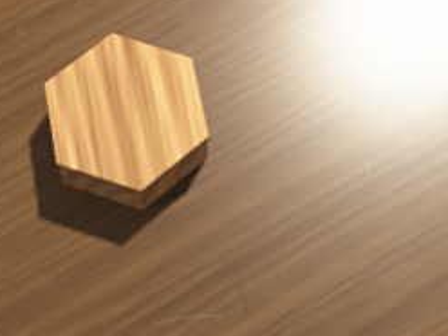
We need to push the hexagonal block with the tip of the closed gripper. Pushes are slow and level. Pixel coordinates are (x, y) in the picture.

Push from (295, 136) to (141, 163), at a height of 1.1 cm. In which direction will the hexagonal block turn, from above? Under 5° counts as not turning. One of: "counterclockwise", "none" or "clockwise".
clockwise
